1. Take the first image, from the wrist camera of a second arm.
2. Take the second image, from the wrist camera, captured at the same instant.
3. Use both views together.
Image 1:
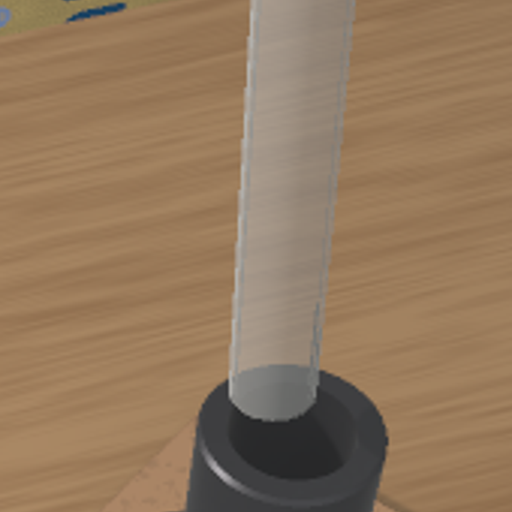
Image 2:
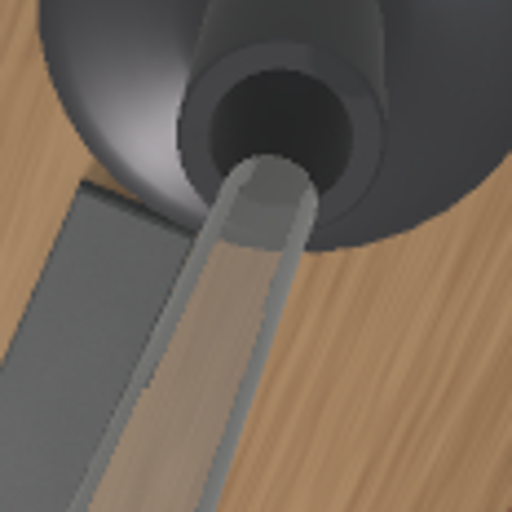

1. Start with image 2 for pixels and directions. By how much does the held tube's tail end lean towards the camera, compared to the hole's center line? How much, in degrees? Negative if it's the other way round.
-0.4
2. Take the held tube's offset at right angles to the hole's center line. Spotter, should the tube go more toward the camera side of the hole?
Yes
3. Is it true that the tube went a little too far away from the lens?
Yes
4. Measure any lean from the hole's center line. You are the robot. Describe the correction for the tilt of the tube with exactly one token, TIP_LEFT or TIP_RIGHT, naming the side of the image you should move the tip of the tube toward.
TIP_LEFT
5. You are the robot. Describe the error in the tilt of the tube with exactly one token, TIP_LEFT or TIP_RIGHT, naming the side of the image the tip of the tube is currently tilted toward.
TIP_RIGHT
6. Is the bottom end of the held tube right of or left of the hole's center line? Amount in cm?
0.03 cm left
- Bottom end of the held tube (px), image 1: (272, 390)
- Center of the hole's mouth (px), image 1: (292, 430)
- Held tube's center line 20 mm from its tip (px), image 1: (287, 192)
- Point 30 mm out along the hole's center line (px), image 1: (345, 155)
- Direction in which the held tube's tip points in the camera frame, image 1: [0.09, 0.67, 0.74]
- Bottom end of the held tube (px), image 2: (269, 200)
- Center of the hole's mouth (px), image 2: (280, 138)
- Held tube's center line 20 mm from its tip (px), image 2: (227, 302)
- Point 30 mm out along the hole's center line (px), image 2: (263, 286)
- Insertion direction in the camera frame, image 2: [0.14, -0.28, 0.95]
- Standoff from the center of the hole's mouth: 0.63 cm
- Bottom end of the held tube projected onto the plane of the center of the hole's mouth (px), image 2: (272, 173)
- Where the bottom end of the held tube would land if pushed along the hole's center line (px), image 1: (263, 441)
